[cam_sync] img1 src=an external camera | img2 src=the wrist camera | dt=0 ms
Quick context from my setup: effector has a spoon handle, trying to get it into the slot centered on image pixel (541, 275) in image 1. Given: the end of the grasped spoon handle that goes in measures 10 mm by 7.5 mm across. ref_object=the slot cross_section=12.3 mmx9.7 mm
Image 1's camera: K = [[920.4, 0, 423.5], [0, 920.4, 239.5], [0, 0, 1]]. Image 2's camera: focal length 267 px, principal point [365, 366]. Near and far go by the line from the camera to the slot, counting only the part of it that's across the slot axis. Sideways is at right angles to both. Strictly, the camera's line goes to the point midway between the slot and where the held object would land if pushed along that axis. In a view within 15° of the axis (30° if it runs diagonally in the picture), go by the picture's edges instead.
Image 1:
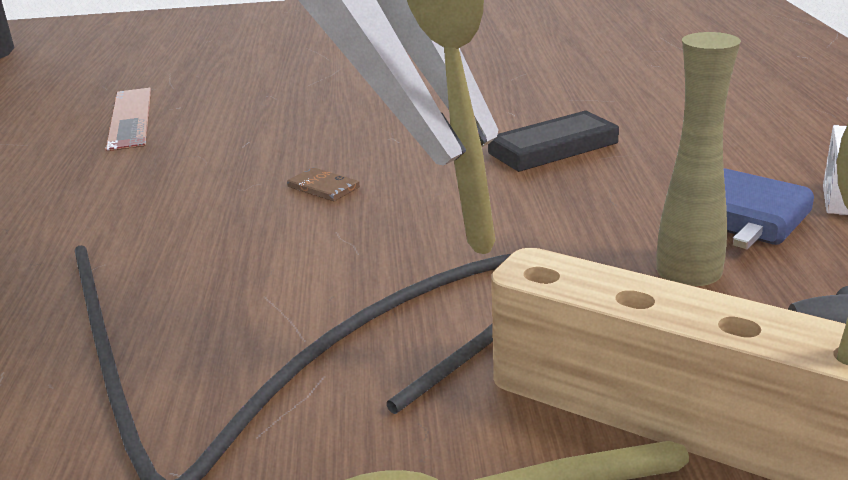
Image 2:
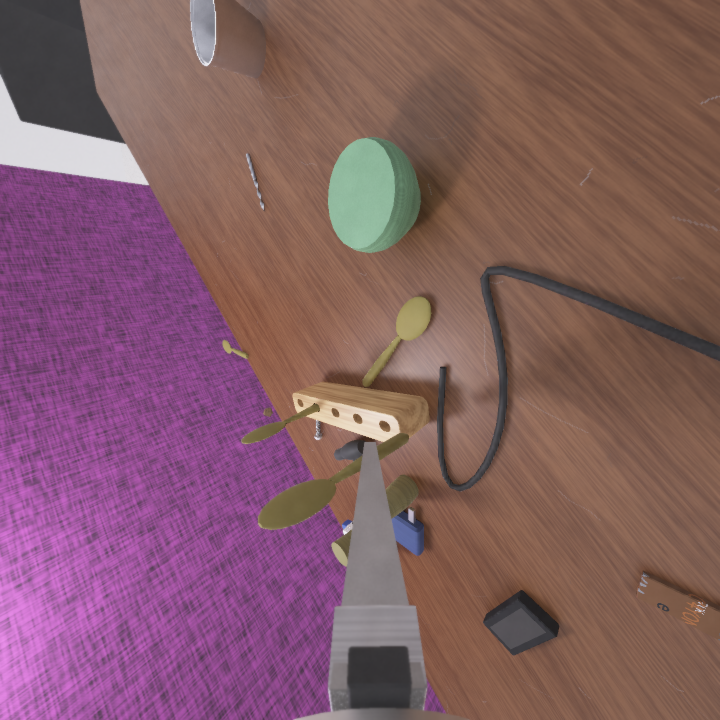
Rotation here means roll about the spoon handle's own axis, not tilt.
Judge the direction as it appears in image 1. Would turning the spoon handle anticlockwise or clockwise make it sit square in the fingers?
clockwise
